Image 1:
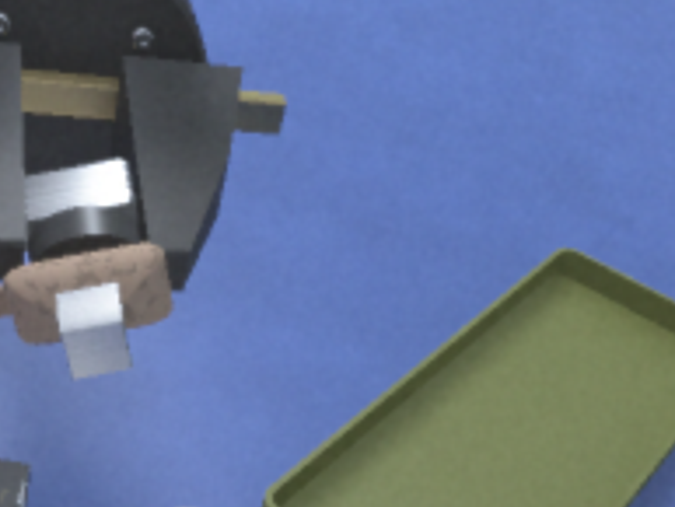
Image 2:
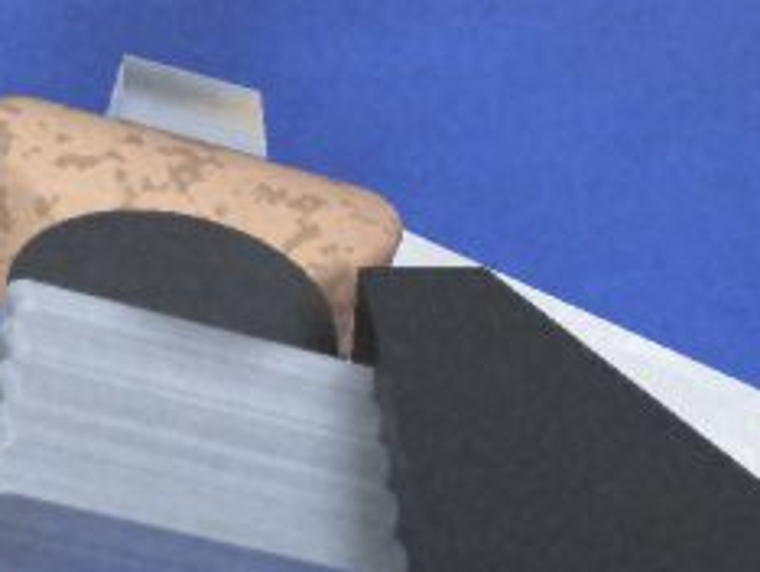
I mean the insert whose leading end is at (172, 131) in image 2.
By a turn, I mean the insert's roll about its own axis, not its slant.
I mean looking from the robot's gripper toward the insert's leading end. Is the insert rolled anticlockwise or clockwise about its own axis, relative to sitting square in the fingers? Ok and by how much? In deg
Clockwise, 17°
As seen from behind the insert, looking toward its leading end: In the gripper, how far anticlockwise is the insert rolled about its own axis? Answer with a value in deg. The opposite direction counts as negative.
-17
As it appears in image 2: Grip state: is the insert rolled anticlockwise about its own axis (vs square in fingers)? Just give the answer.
No
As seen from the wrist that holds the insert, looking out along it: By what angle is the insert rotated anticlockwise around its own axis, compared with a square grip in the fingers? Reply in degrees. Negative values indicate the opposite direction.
-17
